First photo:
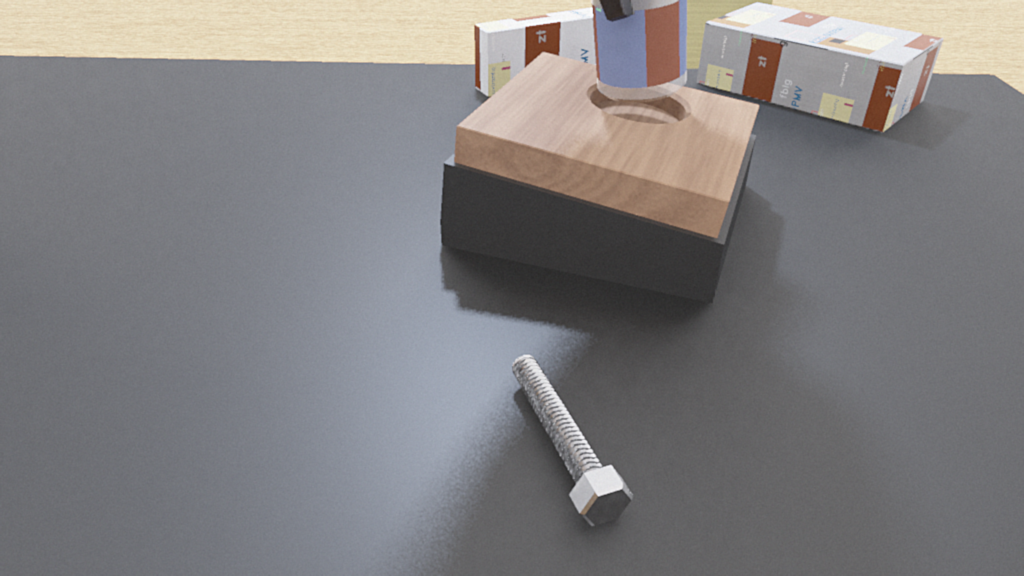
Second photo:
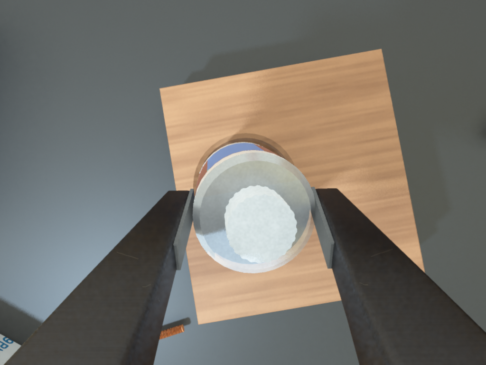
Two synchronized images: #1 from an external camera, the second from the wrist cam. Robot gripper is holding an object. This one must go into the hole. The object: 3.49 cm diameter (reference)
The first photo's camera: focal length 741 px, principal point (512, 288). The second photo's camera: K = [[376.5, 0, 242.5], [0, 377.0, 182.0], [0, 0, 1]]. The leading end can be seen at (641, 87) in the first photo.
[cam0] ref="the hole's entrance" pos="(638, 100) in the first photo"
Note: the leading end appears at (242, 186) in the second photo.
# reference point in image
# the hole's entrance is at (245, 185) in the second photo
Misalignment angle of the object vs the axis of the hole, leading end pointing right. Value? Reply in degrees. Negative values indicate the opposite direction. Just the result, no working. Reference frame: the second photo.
-6
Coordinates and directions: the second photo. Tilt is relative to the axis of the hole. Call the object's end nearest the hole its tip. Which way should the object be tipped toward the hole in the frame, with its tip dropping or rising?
dropping
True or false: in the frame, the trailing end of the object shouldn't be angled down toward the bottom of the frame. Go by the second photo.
True
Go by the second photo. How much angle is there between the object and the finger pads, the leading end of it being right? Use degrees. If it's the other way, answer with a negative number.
-6
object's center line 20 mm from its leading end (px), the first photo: (639, 36)
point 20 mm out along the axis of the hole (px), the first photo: (650, 51)
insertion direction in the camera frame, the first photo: [-0.11, 0.79, 0.60]
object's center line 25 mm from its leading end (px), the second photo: (249, 201)
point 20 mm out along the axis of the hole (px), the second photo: (245, 183)
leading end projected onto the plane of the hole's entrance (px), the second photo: (242, 187)
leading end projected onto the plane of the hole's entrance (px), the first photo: (638, 99)
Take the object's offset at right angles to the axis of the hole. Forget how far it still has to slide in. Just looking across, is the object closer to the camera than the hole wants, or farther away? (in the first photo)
farther away
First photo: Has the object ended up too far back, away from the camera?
Yes
